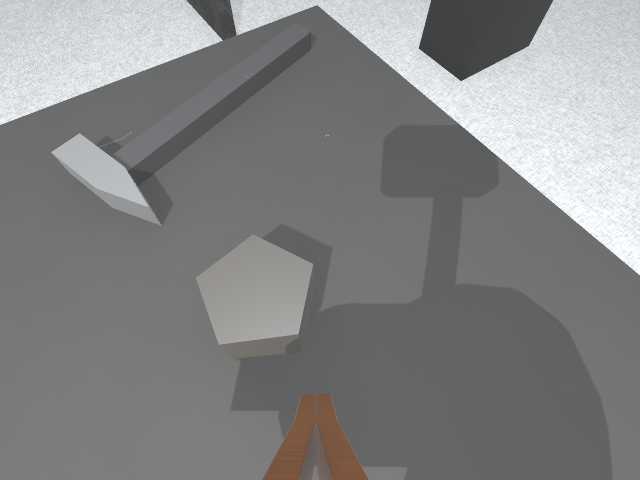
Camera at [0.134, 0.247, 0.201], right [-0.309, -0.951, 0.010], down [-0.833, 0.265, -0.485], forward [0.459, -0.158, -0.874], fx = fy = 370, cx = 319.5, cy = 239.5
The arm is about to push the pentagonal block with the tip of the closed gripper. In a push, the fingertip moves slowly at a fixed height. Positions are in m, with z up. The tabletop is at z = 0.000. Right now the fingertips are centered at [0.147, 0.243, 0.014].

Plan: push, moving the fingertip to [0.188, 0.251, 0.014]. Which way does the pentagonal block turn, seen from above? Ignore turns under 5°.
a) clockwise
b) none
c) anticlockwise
b
